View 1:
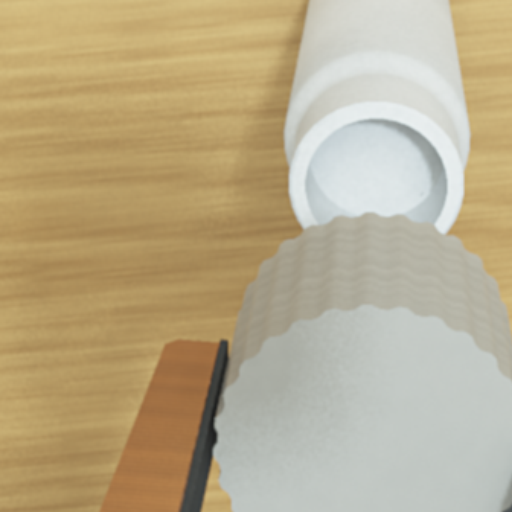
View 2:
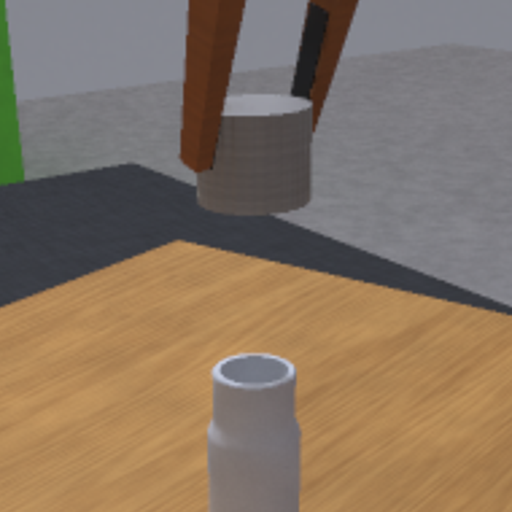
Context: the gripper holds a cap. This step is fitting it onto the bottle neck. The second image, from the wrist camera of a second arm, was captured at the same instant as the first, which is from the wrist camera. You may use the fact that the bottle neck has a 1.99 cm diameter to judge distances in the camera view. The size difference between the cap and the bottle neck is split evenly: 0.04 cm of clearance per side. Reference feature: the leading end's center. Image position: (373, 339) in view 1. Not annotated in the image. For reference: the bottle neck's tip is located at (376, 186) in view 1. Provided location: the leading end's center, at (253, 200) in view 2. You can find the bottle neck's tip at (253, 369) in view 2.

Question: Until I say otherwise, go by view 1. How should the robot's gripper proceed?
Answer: It's lined up and straight, so slide it straight on.

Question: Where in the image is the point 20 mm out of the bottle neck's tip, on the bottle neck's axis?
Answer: (375, 252)

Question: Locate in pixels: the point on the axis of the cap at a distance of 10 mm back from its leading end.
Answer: (372, 390)

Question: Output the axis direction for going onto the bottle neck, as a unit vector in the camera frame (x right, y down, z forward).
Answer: [-0.05, -0.36, 0.93]

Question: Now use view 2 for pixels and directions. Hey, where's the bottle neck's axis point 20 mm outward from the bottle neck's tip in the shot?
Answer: (253, 289)

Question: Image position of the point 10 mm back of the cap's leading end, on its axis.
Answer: (253, 153)

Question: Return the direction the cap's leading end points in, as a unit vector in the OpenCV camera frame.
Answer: [0.03, 0.87, 0.49]

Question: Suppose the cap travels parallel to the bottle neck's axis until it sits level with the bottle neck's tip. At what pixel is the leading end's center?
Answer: (254, 369)

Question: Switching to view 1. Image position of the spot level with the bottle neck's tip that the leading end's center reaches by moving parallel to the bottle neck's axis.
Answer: (376, 186)
